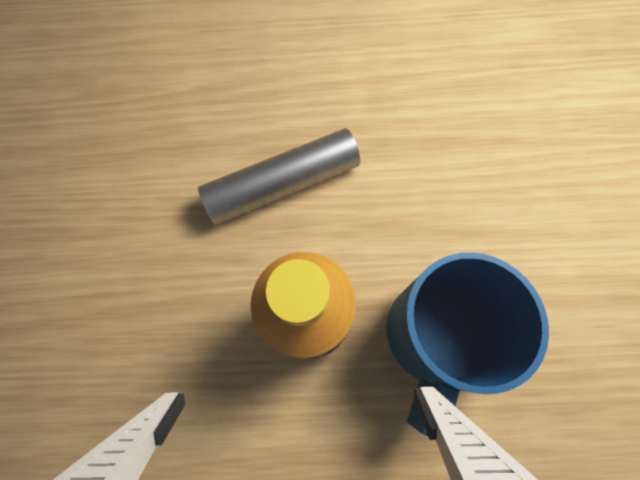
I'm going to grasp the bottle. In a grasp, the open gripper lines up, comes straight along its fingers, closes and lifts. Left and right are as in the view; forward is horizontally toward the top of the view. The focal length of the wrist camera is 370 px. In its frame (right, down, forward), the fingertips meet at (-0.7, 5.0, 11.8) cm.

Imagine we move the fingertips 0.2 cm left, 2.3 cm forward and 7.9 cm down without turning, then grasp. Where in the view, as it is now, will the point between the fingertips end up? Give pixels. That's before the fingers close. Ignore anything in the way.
(307, 337)

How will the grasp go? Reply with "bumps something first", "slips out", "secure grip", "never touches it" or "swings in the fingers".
slips out

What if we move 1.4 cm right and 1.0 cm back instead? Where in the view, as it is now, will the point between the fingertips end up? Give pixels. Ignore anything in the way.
(344, 431)

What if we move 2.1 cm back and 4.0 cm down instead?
(305, 442)

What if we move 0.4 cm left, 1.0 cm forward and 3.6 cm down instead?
(297, 363)

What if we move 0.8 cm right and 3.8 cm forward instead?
(324, 278)
